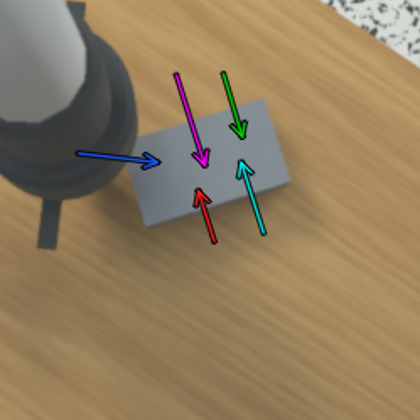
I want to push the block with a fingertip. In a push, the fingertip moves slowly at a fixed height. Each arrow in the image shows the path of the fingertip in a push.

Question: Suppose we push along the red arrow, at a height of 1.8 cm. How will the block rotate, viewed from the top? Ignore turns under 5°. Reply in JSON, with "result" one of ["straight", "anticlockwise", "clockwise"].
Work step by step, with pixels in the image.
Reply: The push goes from [214, 242] to [198, 190].
In the image, it goes mostly up.
The center of mass is at [204, 165].
The push's line passes left of the center of mass.
Pushing up, left of the center of mass, turns it clockwise.
Answer: {"result": "clockwise"}
